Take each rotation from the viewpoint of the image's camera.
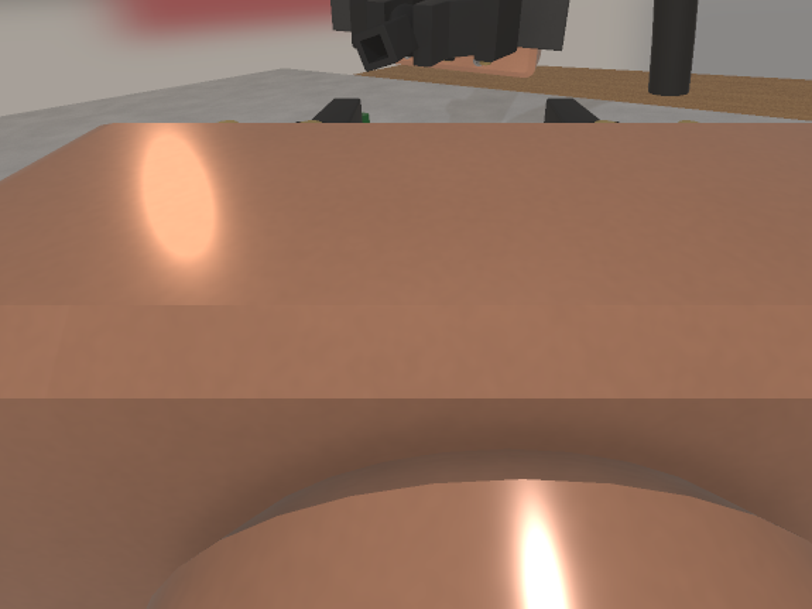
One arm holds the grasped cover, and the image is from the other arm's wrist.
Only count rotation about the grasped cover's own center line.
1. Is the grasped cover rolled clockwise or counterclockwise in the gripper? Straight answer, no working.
Counterclockwise
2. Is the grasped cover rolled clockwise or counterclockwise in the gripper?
Counterclockwise
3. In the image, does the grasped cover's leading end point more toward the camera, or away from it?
Toward
